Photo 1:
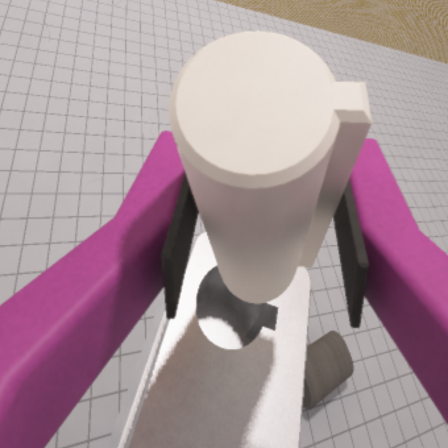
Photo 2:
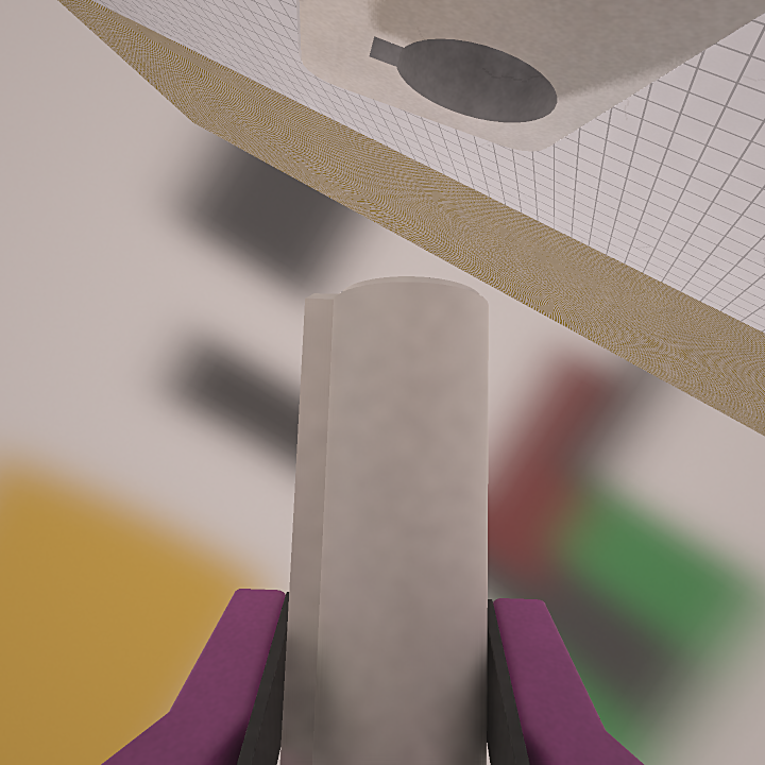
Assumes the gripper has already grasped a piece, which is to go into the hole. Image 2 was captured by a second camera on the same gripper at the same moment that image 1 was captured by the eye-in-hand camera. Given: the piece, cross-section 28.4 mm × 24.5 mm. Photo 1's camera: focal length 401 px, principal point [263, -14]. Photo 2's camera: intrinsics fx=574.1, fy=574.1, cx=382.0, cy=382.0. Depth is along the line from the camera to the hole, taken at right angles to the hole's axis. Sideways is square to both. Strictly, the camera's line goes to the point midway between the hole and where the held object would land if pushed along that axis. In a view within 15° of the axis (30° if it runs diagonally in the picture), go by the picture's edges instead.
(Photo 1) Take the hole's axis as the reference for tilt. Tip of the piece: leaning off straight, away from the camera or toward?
Away

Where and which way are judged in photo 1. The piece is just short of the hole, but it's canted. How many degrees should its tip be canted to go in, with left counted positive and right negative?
+6°

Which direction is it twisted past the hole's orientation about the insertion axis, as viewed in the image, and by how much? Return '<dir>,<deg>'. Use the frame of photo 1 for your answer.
counterclockwise,11
